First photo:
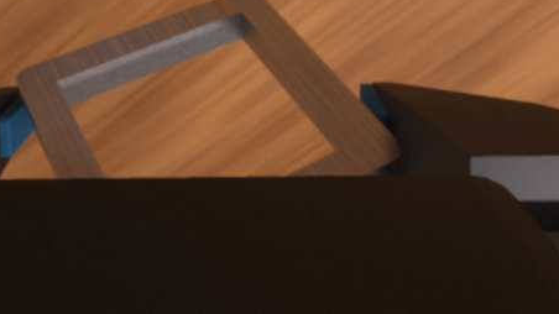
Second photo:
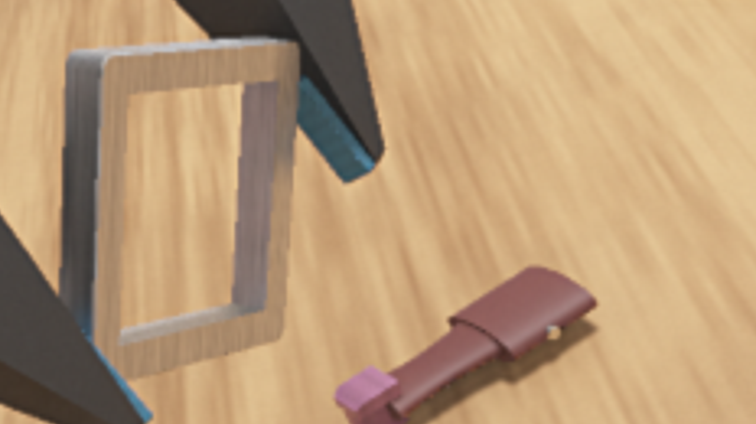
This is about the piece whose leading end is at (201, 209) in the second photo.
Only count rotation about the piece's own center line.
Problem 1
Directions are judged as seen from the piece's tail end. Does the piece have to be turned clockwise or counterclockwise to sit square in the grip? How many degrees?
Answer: clockwise, 30°
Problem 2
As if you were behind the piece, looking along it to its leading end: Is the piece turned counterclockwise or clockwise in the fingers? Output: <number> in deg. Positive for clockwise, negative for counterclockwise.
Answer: -30
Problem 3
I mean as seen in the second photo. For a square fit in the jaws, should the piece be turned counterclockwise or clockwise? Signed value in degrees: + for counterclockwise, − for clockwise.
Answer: 30
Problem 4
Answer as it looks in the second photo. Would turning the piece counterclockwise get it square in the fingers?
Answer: yes
